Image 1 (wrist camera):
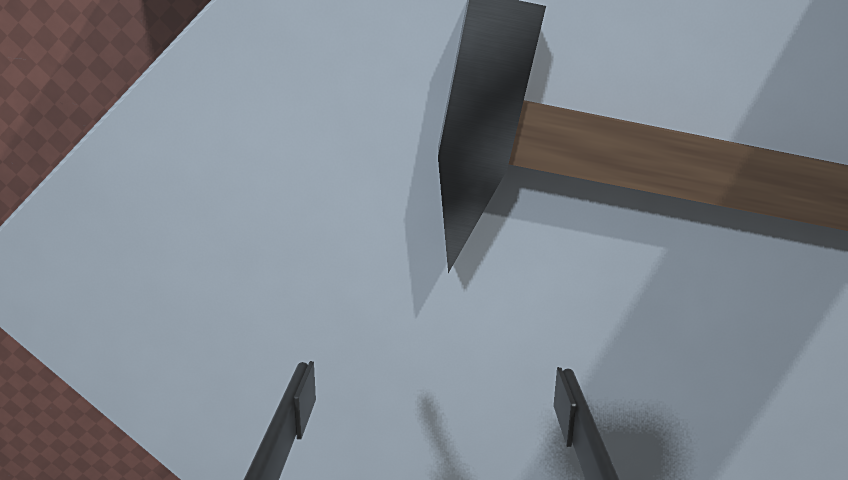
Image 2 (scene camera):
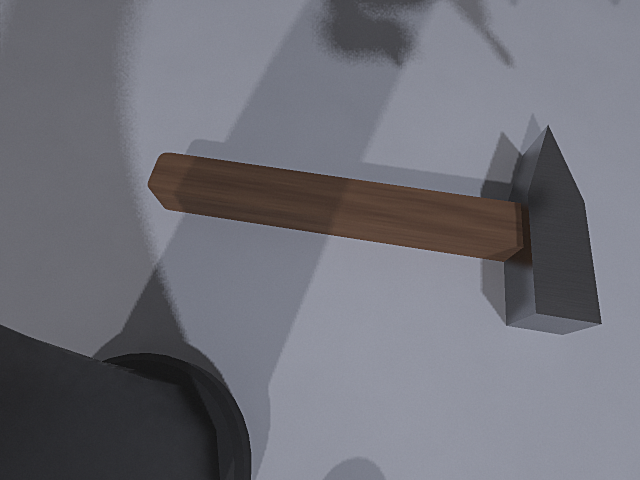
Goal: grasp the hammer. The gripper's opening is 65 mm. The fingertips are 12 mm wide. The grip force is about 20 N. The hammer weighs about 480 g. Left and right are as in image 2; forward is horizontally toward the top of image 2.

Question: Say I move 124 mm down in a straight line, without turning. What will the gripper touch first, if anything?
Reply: The table
